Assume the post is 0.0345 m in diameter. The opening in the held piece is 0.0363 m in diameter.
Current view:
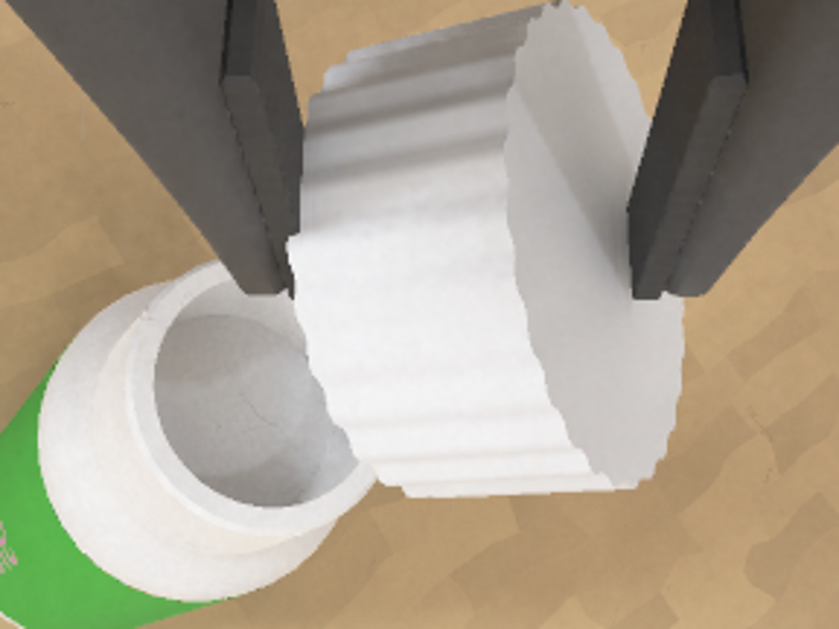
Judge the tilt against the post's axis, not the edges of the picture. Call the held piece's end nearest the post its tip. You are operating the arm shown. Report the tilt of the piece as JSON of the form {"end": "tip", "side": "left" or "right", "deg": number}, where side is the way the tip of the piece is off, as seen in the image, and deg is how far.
{"end": "tip", "side": "left", "deg": 35}

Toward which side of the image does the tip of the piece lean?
Left

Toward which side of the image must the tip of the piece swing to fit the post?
Right

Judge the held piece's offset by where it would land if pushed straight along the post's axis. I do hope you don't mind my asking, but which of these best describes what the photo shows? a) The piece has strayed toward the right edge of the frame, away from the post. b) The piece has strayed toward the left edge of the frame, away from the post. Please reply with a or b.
b

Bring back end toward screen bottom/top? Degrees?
Toward screen top, 3°
